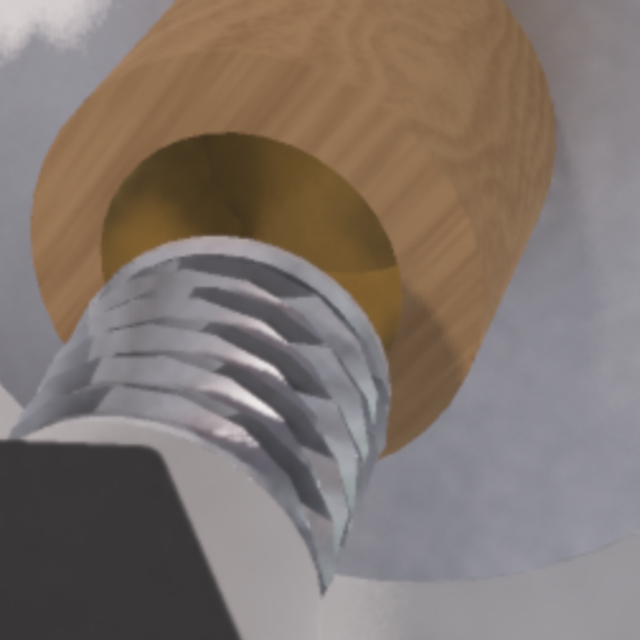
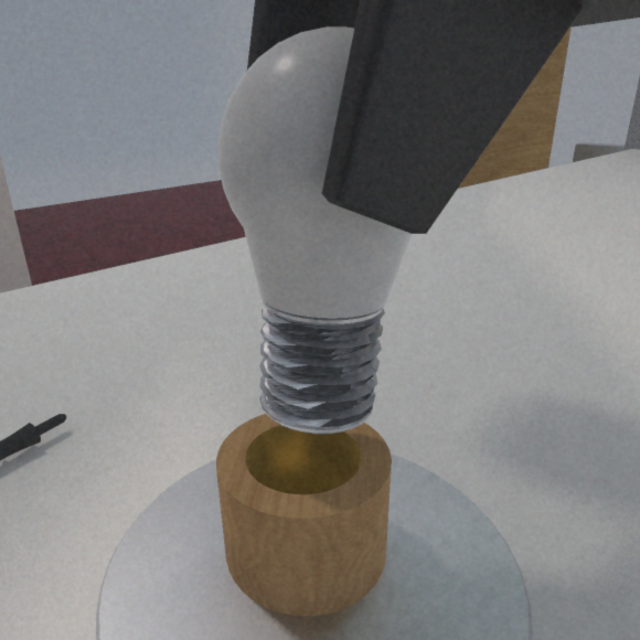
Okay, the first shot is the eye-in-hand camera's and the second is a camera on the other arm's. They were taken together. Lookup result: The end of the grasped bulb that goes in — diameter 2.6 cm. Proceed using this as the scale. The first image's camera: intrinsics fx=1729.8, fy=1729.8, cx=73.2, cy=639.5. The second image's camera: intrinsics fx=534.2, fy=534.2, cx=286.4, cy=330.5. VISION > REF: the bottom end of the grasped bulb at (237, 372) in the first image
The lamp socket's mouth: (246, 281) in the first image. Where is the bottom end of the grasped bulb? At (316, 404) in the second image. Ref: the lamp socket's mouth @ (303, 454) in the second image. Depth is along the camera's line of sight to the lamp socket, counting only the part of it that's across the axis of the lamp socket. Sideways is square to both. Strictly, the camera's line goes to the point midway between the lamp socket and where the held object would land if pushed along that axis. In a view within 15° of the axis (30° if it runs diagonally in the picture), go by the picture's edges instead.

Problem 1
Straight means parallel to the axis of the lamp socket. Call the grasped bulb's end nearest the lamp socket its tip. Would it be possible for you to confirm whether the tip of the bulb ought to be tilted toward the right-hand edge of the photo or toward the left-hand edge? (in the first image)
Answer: It ought to be tilted toward the right-hand edge.
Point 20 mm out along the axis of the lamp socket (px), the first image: (162, 409)
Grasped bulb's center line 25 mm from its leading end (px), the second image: (322, 299)
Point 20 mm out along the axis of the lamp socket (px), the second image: (301, 379)
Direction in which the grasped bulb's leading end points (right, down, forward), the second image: [-0.03, 0.92, 0.39]
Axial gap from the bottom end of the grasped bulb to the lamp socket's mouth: 12.7 mm
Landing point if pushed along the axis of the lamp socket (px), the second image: (317, 450)
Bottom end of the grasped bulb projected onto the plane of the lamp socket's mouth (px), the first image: (286, 292)
